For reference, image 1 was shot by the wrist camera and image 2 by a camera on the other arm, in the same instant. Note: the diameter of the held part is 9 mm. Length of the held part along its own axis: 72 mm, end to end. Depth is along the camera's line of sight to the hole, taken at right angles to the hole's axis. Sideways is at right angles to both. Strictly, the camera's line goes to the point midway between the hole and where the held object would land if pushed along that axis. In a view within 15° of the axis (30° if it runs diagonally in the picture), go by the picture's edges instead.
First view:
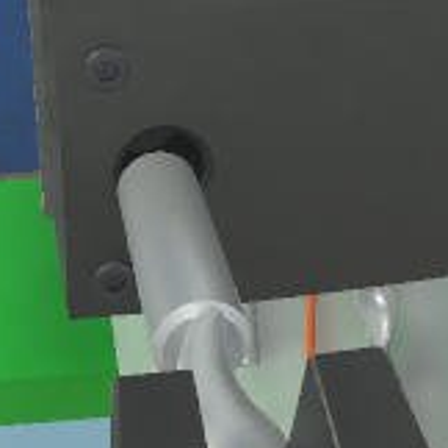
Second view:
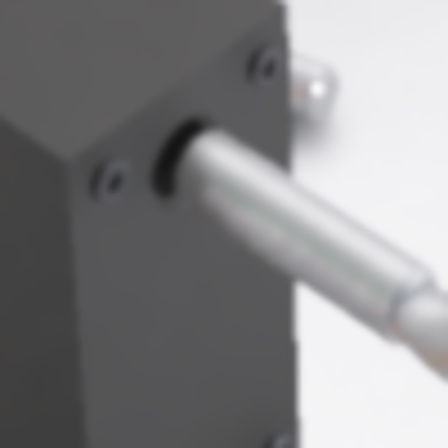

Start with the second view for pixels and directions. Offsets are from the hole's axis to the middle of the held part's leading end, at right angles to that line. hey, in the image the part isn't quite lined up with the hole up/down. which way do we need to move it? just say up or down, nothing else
down
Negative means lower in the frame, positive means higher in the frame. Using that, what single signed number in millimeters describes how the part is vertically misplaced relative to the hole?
+1 mm
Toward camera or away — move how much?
1 mm away from the camera.
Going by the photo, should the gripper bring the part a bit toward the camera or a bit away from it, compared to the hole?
A bit away from the camera, 1 mm.
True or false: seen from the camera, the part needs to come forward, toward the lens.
False
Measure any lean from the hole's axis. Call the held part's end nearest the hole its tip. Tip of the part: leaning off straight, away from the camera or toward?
Away
